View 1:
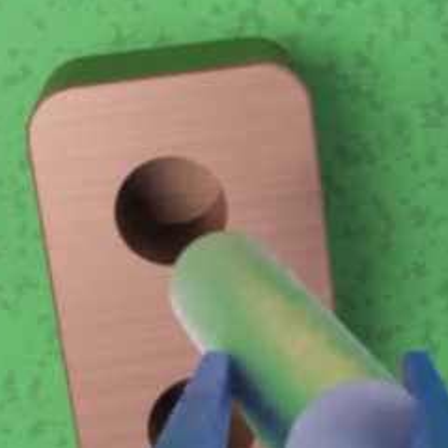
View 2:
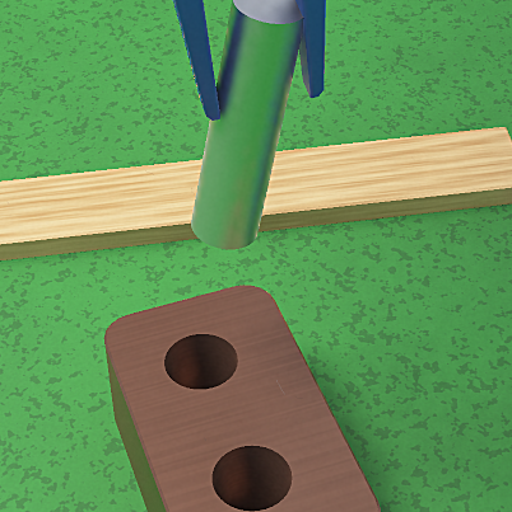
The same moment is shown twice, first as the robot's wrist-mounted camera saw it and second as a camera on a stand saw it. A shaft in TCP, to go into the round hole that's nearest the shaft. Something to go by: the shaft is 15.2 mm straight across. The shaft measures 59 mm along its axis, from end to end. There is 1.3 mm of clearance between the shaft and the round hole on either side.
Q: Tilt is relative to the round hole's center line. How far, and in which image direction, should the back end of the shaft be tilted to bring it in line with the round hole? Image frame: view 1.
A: 11° to the left
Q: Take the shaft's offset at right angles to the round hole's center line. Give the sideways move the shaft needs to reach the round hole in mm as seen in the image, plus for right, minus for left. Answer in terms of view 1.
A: -7 mm
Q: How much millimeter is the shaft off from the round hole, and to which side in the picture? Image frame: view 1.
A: 7 mm to the right
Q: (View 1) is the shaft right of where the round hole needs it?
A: yes
